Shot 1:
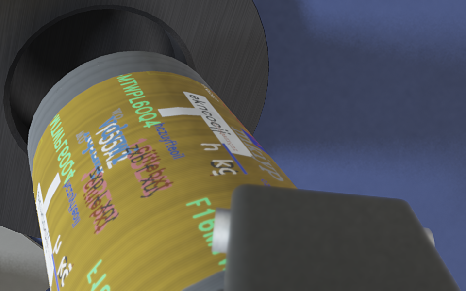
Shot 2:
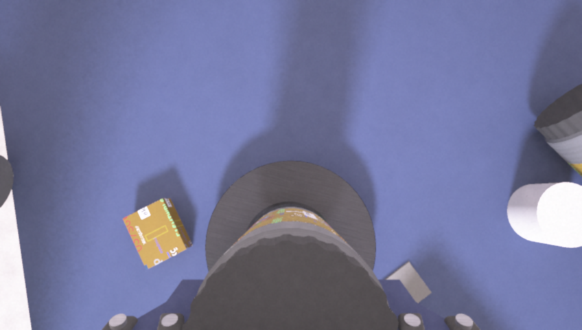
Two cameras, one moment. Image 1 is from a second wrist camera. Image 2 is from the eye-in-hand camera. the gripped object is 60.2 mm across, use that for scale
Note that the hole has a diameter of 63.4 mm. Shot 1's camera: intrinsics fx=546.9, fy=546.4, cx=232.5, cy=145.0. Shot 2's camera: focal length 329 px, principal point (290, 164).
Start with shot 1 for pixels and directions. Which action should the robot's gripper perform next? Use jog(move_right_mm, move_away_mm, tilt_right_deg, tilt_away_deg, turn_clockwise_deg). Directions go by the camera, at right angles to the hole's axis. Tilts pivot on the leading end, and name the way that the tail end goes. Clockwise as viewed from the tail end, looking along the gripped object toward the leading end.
jog(-0.2, -1.2, 1, 1, 0)
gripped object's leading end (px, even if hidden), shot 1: (129, 140)
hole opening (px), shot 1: (107, 99)
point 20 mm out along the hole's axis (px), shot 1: (121, 126)
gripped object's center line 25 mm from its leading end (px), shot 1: (149, 183)
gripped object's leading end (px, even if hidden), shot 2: (291, 254)
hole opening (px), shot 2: (289, 248)
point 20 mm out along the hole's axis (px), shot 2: (289, 253)
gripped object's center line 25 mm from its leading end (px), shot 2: (291, 262)
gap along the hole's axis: 27 mm
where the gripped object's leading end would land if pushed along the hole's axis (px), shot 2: (290, 247)
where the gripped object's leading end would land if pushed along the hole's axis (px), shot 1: (109, 102)
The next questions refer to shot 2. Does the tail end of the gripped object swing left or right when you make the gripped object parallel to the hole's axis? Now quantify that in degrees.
1° right
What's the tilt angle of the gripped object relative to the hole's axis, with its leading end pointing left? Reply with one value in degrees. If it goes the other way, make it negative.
-1
